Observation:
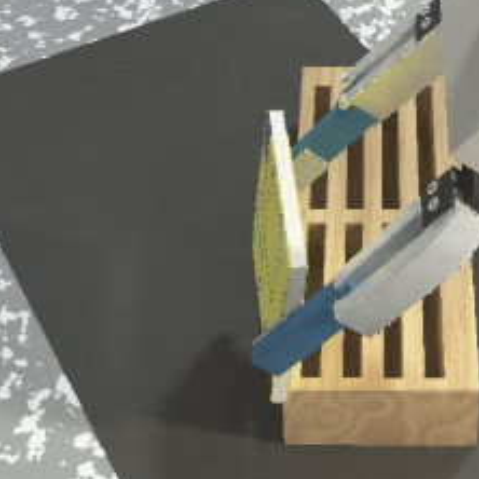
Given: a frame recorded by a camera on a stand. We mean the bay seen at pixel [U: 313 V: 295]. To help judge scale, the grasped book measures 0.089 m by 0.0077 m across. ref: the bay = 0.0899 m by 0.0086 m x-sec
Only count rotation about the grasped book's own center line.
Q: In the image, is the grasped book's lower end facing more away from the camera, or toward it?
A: Away

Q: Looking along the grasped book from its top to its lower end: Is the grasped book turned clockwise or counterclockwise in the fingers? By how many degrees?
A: Counterclockwise, 9 deg

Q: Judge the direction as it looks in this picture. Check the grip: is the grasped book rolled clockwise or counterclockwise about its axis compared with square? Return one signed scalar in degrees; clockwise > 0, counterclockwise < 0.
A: -9
